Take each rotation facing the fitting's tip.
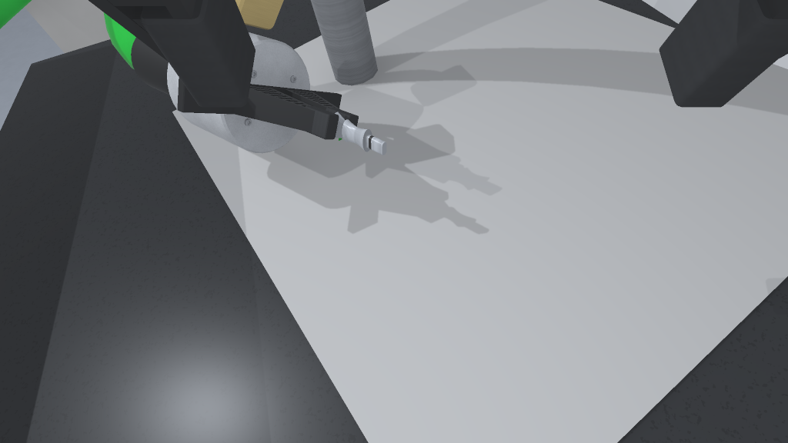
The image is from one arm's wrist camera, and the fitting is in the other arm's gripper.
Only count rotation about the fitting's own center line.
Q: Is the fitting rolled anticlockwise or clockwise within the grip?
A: Anticlockwise
